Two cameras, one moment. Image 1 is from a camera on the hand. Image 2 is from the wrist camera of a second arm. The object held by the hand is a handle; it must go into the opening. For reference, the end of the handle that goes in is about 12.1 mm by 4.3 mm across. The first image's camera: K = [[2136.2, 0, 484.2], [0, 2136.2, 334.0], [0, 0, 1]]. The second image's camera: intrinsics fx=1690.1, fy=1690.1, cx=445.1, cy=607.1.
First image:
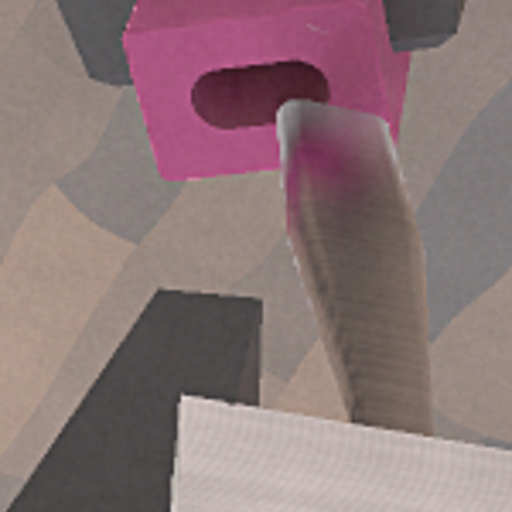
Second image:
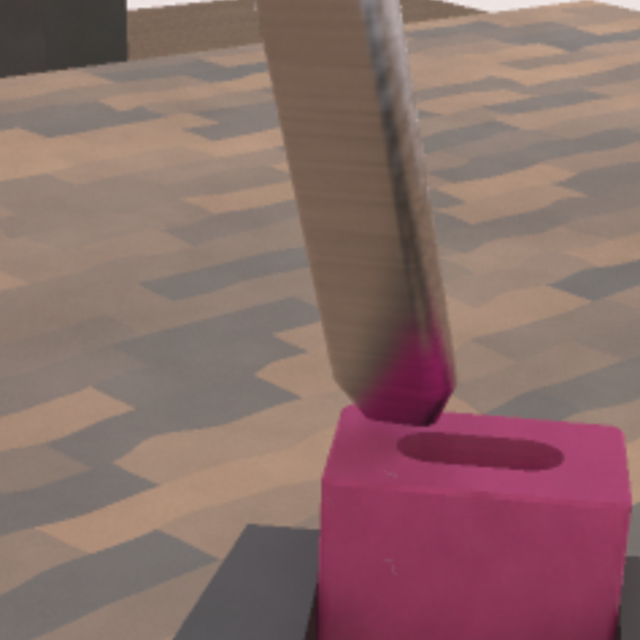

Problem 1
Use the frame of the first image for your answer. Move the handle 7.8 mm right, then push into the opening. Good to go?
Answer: No. That move goes the wrong way. Tilt the handle's tail end 6 degrees left and 15 degrees away from the camera, pivoting on its leading end. Turn it 23 degrees counterclockwise, as seen from its tail end. Move the handle 7.8 mm left. Then guide it straight in.

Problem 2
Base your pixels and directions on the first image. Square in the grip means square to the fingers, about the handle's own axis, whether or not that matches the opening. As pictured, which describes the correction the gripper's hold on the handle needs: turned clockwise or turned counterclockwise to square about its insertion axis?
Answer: It needs to be turned counterclockwise.

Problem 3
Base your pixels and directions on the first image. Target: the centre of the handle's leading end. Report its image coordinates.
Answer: [331, 117]

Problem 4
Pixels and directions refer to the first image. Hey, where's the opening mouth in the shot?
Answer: [260, 95]

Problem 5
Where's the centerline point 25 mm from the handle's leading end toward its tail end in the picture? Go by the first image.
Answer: [344, 185]

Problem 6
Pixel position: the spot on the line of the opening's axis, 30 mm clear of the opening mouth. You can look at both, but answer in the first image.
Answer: [218, 243]

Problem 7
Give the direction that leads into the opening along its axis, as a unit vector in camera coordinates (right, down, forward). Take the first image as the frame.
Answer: [0.05, -0.56, 0.83]

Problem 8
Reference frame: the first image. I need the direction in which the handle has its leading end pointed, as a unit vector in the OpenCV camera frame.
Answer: [-0.12, -0.35, 0.93]

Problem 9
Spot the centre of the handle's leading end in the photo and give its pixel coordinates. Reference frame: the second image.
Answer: [401, 416]

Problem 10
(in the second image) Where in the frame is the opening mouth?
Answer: [480, 450]

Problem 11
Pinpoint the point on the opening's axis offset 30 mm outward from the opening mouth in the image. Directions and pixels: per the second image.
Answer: [509, 107]

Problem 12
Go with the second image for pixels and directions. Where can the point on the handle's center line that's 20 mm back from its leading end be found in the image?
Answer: [364, 212]

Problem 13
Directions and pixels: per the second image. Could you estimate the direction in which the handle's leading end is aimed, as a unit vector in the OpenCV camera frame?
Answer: [0.14, 0.77, 0.62]

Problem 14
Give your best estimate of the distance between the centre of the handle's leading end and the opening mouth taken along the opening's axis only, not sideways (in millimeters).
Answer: 1.6

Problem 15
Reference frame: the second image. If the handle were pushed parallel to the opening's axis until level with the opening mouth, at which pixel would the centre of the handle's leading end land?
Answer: [400, 432]

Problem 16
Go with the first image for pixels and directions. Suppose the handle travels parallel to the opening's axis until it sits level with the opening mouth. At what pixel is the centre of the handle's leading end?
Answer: [332, 110]

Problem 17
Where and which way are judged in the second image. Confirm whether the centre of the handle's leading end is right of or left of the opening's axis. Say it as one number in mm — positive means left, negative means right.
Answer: +7.2
